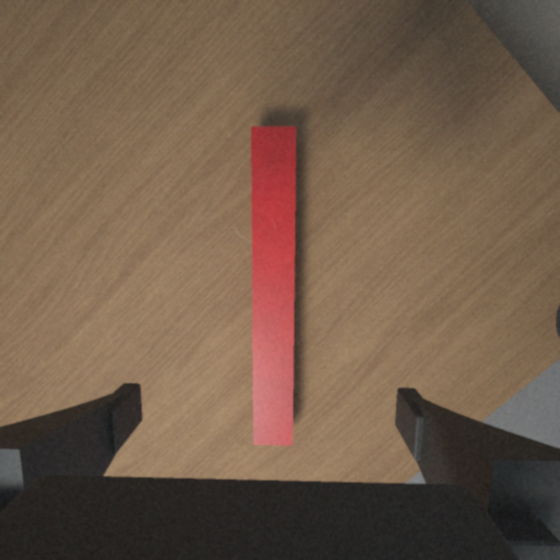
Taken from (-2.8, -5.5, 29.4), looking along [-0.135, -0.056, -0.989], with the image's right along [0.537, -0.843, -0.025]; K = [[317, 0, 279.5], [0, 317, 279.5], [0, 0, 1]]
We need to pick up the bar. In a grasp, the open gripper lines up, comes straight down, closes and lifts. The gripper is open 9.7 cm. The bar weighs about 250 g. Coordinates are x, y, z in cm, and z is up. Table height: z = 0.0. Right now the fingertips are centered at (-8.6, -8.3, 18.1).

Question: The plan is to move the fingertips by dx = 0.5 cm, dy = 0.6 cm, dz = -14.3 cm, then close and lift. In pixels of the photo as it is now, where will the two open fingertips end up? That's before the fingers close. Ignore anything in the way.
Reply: (217, 302) and (334, 303)

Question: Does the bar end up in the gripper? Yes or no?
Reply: No

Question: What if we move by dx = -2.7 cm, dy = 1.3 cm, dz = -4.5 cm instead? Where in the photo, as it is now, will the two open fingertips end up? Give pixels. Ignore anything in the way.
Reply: (135, 384) and (316, 387)

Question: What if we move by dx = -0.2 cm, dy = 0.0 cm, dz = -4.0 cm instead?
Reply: (175, 364) and (366, 367)

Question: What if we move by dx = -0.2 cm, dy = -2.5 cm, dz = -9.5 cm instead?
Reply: (235, 350) and (376, 352)

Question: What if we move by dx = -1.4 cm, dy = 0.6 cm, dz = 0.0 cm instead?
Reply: (112, 421) and (361, 426)

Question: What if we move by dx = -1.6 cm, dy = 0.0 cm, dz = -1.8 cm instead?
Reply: (143, 408) and (360, 412)

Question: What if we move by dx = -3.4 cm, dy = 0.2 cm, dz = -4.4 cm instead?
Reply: (145, 406) and (326, 409)

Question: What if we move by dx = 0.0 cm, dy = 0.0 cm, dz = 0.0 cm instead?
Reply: (142, 401) and (395, 406)
